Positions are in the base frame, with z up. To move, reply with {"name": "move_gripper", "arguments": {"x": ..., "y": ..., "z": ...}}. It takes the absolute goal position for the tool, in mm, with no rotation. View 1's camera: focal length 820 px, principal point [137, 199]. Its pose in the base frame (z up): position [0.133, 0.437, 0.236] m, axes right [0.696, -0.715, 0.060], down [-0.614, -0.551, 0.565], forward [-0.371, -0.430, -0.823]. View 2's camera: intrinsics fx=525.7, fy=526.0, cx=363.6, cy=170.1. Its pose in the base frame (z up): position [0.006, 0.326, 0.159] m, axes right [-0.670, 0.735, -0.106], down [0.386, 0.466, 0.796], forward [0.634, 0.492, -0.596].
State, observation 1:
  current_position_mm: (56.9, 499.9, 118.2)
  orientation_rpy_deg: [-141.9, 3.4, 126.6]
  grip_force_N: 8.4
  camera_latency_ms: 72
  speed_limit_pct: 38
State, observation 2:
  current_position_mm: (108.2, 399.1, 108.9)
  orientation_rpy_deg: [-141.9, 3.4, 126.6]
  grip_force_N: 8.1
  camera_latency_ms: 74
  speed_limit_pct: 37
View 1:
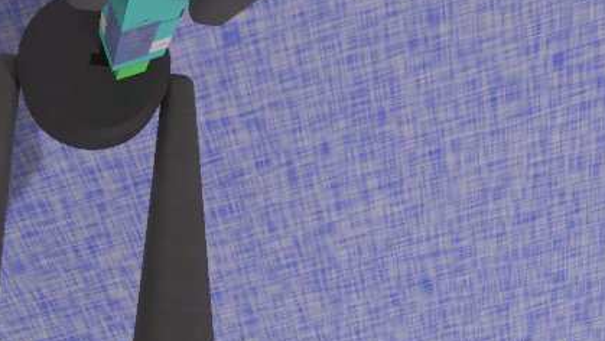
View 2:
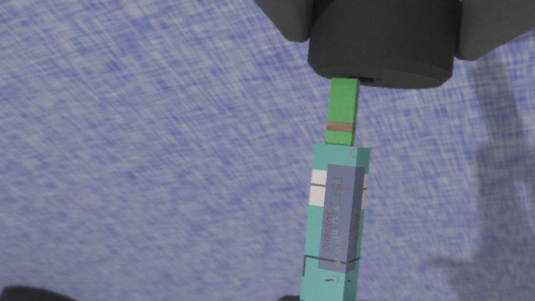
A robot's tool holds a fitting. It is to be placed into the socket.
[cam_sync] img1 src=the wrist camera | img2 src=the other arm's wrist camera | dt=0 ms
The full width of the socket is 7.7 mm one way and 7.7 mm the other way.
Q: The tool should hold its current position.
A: {"name": "move_gripper", "arguments": {"x": 108.2, "y": 399.1, "z": 108.9}}
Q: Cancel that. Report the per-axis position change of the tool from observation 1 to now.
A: (51.3, -100.8, -9.3)
